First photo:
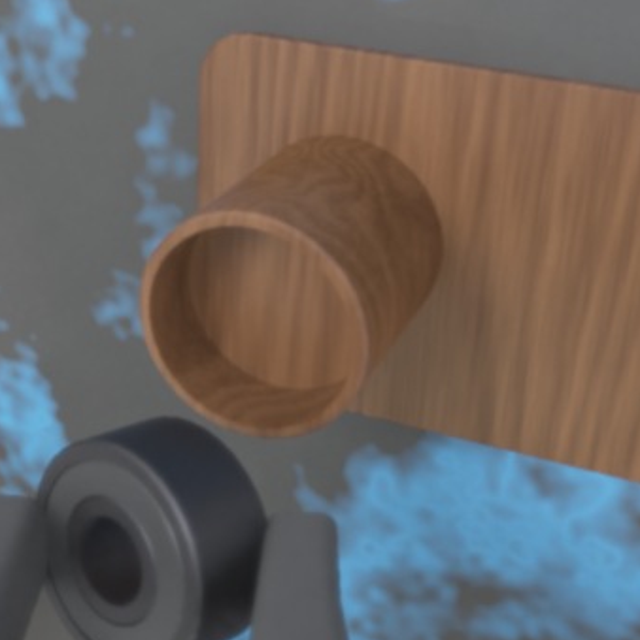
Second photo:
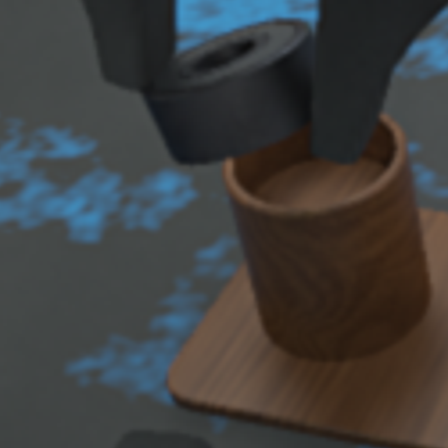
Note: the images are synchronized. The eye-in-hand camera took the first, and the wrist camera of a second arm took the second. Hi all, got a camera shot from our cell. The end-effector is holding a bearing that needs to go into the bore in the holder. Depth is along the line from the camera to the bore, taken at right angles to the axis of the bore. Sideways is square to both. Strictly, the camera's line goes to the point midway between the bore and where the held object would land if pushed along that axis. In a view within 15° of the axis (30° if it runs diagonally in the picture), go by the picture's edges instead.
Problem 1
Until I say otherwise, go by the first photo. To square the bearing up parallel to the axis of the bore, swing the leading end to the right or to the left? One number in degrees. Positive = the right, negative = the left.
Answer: -21
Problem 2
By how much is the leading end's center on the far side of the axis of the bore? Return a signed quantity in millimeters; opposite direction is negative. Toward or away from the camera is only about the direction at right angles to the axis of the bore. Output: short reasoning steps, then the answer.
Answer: The first photo: leading end at [184, 529], bore at [247, 330]
The second photo: leading end at [254, 121], bore at [315, 154]
Let g be the gap along the axis, d the offset away from the first photo's camera, and s the offset to the right in the first photo
s ≈ 7.9 mm
In the first photo it looks 16.4 mm out along the axis: 0.57 g + 0.82 d - 0.05 s = 16.4
In the second photo it looks 5.2 mm out along the axis: 0.8 g - 0.25 d - 0.55 s = 5.2
Solving: g = 15.1 mm, d = 10.0 mm
Answer: 10.0
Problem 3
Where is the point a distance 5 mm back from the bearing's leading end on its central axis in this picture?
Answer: [142, 547]
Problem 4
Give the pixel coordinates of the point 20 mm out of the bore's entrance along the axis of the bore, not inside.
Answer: [147, 431]
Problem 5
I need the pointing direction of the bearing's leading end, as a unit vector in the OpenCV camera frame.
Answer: [0.64, -0.14, 0.76]
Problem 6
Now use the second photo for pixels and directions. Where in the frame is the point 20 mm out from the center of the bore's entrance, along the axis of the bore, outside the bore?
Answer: [287, 25]
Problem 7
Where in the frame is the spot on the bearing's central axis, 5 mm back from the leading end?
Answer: [237, 84]
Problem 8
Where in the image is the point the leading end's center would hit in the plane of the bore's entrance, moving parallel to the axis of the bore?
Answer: [278, 218]
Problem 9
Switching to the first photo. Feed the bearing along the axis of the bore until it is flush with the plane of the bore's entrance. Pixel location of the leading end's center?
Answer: [252, 447]
